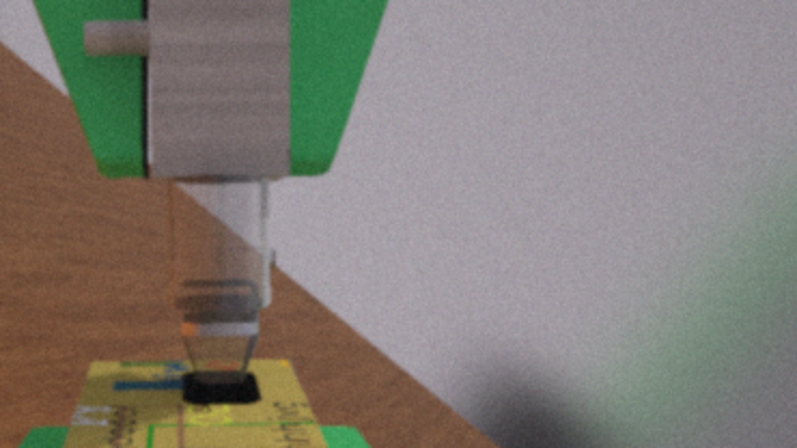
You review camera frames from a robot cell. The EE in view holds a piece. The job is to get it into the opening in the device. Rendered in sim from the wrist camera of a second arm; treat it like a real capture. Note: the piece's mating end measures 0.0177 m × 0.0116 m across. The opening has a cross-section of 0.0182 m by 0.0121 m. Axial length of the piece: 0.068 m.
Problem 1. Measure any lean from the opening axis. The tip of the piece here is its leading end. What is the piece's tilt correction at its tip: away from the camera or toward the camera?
The tip needs 7° away from the camera.

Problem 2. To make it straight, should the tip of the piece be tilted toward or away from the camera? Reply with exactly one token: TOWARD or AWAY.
AWAY

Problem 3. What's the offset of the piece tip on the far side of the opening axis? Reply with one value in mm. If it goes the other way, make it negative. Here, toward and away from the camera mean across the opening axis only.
2

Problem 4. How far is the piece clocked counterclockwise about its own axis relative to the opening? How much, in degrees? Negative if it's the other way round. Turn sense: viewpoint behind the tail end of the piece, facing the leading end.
0
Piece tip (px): (219, 377)
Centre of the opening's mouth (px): (220, 386)
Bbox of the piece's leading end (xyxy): [196, 371, 243, 383]
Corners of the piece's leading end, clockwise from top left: (196, 372), (239, 371), (243, 382), (197, 383)
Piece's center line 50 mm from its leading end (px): (216, 56)
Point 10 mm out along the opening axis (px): (220, 324)
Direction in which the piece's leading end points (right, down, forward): [0.01, 1.00, 0.09]
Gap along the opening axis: 1 mm
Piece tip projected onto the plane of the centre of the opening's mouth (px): (219, 383)
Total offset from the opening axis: 2 mm
